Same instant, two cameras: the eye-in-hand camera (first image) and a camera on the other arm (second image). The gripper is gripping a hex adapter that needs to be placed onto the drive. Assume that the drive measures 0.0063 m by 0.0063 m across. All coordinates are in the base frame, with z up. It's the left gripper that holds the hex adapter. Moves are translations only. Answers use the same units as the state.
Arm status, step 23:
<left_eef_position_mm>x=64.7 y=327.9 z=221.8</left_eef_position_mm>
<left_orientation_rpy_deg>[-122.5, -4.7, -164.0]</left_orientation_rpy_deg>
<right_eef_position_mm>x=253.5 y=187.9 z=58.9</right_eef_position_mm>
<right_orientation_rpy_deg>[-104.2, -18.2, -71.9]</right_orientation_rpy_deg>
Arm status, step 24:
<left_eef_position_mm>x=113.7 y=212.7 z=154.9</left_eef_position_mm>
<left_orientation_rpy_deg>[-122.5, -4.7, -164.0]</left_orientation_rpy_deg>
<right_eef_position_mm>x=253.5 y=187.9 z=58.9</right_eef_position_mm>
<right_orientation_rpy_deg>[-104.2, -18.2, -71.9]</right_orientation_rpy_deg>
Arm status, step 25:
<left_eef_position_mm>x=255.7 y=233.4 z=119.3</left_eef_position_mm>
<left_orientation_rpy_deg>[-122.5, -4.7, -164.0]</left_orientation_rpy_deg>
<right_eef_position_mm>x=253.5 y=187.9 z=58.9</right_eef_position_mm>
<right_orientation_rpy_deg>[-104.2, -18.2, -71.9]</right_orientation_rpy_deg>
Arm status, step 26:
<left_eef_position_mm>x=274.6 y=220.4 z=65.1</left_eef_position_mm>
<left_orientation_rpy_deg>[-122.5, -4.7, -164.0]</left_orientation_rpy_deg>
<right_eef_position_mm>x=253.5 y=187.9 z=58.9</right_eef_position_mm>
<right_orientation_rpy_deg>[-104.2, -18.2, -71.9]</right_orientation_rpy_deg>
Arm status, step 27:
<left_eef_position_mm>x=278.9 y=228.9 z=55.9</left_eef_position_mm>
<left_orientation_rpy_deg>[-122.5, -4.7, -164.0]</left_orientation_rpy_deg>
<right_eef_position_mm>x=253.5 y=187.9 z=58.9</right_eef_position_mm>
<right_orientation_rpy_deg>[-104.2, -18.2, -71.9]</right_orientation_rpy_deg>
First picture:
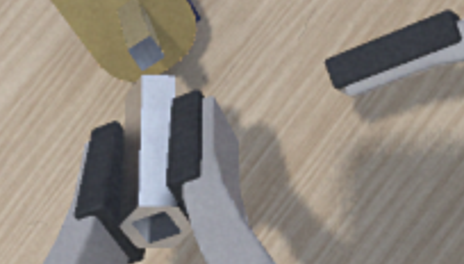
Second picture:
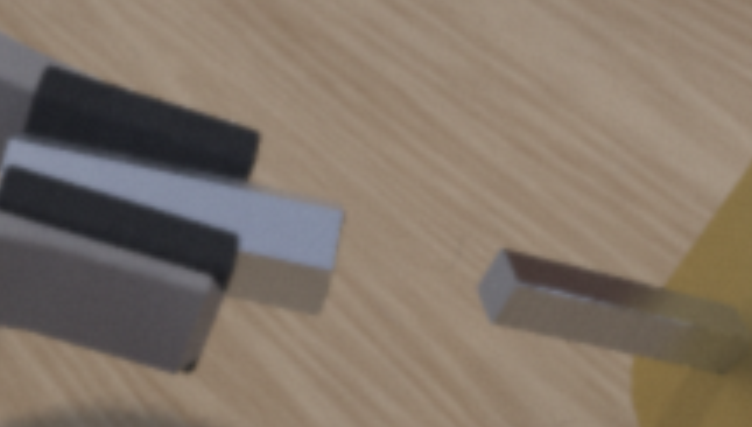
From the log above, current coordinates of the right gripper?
x=253.5 y=187.9 z=58.9
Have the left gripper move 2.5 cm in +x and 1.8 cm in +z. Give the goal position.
x=303.9 y=228.9 z=73.9
